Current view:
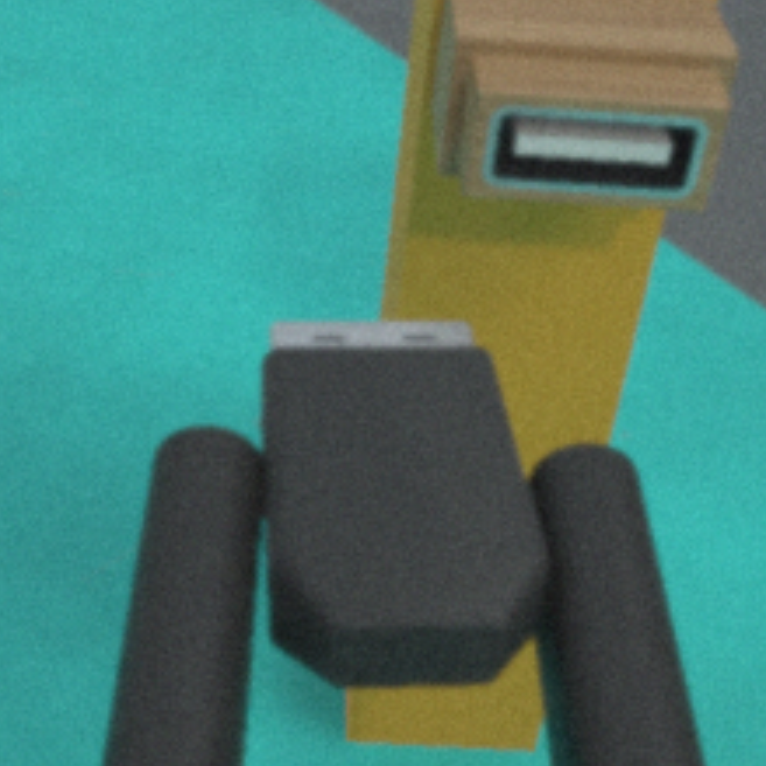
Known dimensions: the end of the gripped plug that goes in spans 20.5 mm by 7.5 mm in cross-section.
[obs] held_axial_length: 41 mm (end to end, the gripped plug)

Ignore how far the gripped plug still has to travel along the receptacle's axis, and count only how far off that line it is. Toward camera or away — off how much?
10 mm away from the camera.
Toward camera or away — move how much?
10 mm toward the camera.
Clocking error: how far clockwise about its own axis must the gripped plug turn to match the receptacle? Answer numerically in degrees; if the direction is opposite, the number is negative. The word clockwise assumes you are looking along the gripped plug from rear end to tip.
1
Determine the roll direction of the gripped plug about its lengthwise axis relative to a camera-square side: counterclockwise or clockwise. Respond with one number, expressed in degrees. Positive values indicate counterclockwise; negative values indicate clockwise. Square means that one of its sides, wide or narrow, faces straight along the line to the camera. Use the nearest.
-11
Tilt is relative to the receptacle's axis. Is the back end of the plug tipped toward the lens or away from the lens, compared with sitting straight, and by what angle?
Toward the lens, 2°
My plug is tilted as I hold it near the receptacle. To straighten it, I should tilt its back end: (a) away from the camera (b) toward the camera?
a
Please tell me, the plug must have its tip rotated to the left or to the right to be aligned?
To the right.
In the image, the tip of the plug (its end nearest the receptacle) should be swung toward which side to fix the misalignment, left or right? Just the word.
right
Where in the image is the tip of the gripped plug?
(368, 350)
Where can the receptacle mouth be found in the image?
(594, 153)
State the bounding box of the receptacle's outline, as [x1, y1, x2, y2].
[489, 112, 701, 192]
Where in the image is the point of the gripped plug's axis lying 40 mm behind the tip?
(415, 652)
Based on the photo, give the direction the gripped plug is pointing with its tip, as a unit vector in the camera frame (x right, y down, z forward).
[-0.08, -0.52, 0.85]
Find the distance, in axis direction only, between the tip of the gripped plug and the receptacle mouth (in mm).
16 mm
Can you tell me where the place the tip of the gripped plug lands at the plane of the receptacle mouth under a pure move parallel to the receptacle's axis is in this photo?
(367, 261)
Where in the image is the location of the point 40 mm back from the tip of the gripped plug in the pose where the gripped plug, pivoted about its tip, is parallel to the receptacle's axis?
(372, 670)
